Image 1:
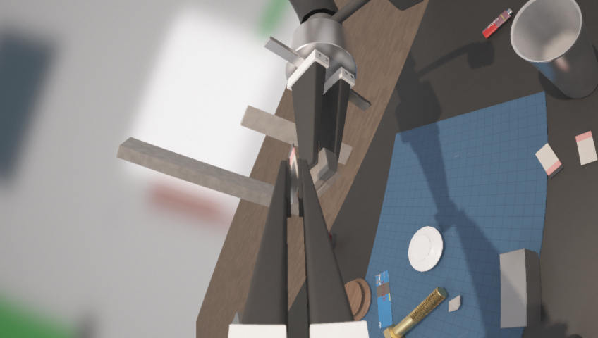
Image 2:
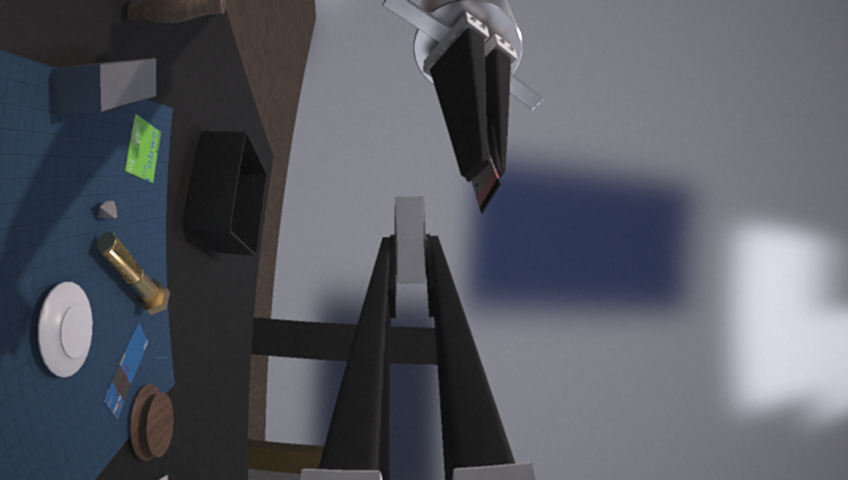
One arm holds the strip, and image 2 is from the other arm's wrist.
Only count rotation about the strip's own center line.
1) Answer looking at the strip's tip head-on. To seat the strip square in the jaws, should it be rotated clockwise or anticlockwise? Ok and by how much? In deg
Clockwise, 15°
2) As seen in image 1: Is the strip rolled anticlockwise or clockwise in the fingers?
Clockwise
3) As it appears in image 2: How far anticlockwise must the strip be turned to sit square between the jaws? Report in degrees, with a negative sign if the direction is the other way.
-15
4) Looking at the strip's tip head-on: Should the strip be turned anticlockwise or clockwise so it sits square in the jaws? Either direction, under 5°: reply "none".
Clockwise
